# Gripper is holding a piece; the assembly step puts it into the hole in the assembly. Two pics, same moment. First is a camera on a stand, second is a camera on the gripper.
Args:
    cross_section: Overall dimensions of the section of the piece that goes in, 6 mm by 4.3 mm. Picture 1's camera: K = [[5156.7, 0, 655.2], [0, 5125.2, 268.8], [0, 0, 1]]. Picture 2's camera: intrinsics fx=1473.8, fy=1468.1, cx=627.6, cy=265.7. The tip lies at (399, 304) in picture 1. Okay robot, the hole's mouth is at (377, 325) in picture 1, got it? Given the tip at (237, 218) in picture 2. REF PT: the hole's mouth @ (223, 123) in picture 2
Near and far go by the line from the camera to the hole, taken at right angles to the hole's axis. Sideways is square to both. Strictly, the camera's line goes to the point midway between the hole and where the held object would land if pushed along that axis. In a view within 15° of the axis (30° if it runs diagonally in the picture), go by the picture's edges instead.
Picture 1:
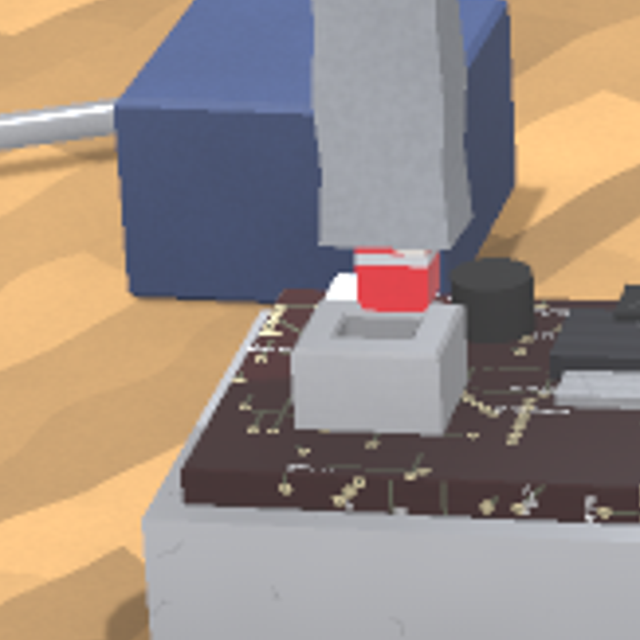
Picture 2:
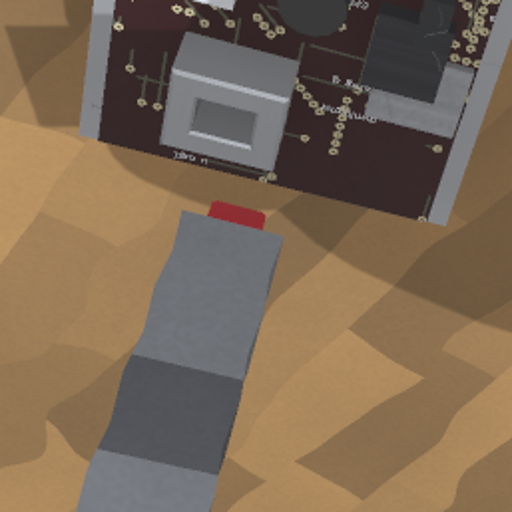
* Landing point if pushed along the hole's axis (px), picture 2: (246, 185)
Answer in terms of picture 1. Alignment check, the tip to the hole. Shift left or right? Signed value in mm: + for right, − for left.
-2
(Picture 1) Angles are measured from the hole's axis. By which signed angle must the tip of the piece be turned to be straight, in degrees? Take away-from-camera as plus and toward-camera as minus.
+5°
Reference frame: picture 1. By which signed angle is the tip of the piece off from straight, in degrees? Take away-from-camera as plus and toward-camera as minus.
-5°
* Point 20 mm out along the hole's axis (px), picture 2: (183, 246)
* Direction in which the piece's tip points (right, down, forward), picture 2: [-0.02, -0.62, 0.78]
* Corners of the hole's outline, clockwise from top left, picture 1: (346, 312), (420, 315), (409, 338), (334, 335)
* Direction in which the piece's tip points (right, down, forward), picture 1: [0.03, 0.95, 0.32]
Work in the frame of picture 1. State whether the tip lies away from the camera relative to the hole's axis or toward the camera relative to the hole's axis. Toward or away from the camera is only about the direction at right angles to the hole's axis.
Toward
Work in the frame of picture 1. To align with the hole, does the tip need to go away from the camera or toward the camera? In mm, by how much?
9 mm away
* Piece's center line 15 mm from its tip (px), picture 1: (391, 131)
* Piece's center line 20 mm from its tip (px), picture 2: (200, 336)
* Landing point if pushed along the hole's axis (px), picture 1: (403, 367)
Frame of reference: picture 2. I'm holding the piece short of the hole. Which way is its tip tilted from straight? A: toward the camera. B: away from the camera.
B
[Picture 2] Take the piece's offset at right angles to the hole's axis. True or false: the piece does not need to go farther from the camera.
True
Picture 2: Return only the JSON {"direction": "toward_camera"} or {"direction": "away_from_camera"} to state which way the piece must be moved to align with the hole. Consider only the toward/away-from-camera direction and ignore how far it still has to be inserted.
{"direction": "toward_camera"}
